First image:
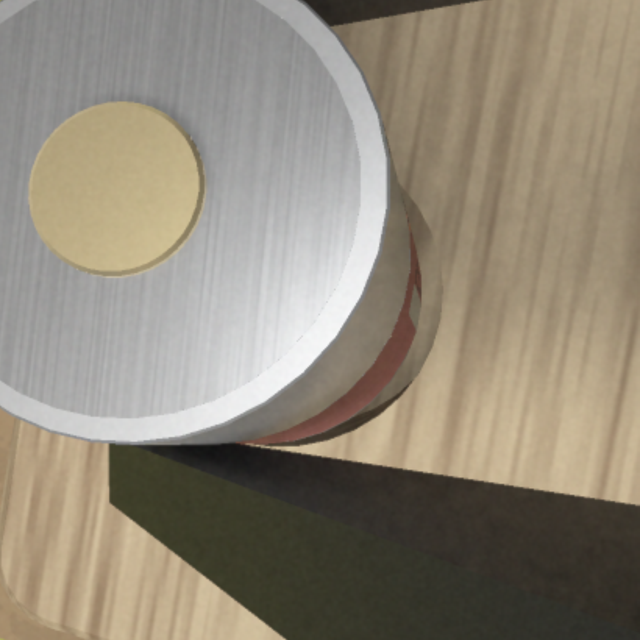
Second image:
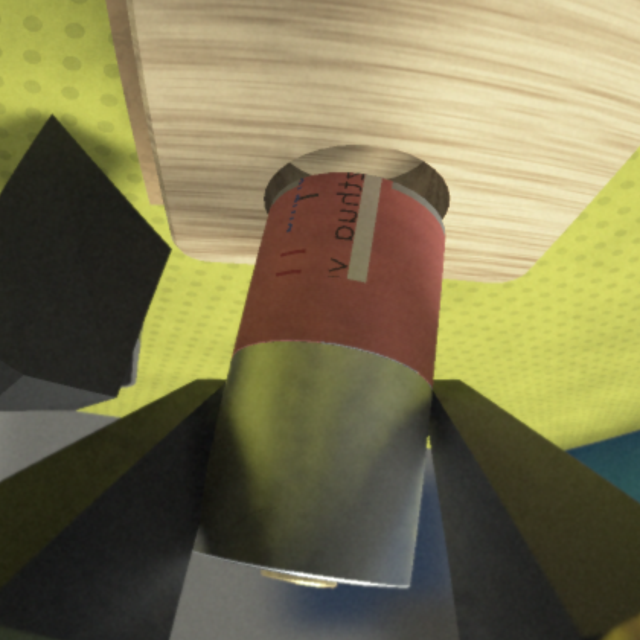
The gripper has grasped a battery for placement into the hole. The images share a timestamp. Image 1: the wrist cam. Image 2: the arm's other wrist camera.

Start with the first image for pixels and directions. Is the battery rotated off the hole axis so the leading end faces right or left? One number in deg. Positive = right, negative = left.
-2
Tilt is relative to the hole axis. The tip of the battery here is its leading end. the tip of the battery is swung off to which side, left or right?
left
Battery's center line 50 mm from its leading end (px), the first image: (154,217)
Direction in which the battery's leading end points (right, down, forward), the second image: [0.14, -0.91, 0.40]
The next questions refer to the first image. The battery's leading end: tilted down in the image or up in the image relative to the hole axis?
Down
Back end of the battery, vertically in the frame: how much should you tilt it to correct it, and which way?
8°, down
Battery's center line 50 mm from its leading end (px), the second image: (310,502)
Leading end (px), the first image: (255,290)
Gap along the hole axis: 4.9 mm
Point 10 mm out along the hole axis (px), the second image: (357,250)
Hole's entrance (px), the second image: (357,205)
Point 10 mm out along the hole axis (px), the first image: (251,292)
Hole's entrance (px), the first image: (268,289)
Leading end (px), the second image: (356,228)
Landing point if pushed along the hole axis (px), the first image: (263,288)
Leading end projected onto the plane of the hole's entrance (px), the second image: (356,207)
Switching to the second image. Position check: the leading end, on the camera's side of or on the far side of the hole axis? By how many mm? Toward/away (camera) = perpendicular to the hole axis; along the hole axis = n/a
Far side, 0.6 mm
